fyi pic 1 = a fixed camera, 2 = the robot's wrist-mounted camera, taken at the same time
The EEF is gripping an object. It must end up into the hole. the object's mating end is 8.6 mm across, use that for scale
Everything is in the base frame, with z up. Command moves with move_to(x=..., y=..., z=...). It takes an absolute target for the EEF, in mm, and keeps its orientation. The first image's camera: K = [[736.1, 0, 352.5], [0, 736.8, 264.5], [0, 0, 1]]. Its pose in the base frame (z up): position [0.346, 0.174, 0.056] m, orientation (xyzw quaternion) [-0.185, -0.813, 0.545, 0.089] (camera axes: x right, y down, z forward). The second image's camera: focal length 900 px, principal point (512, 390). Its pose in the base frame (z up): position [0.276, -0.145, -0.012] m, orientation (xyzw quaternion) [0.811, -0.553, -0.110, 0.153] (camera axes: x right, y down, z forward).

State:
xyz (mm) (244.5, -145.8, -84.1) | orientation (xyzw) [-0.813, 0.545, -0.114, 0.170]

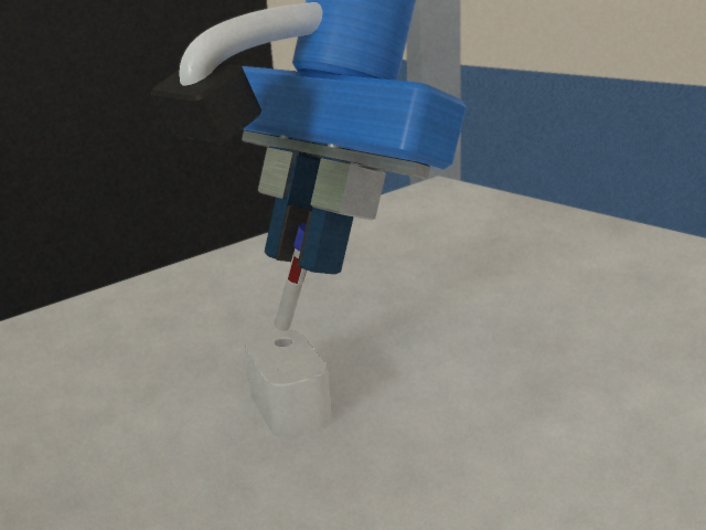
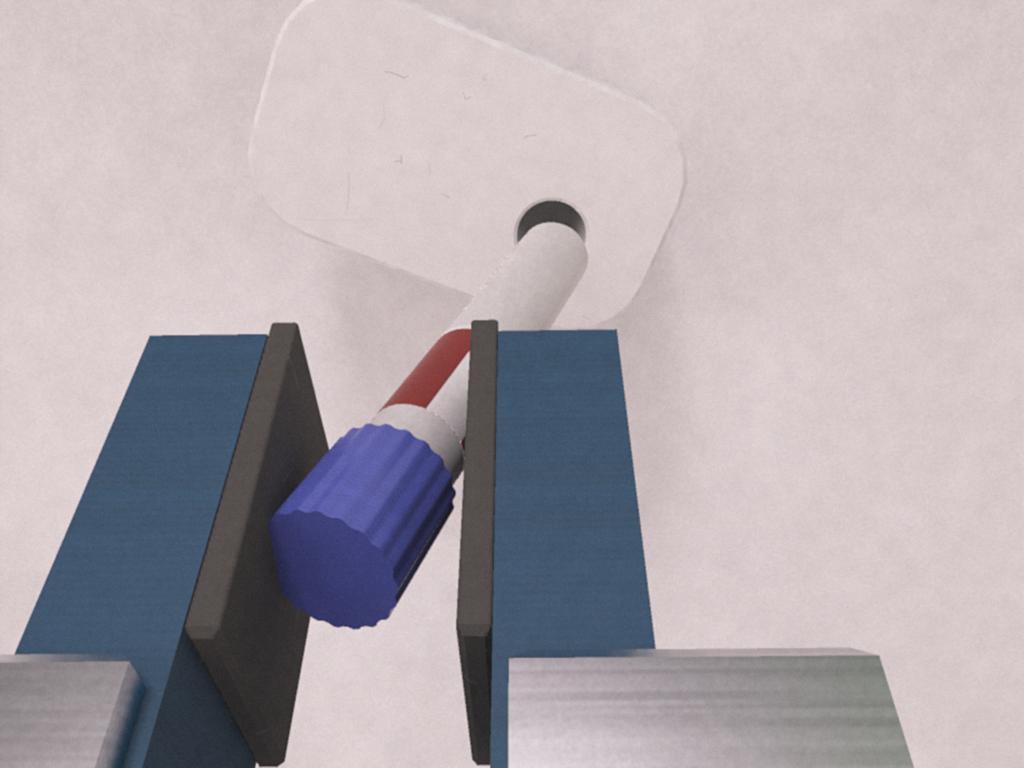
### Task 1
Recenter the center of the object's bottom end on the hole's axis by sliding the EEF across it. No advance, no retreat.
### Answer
move_to(x=244.6, y=-145.5, z=-84.1)
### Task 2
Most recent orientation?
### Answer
[-0.813, 0.545, -0.114, 0.170]
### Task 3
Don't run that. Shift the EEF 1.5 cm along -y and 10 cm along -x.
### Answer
move_to(x=144.5, y=-160.8, z=-84.1)
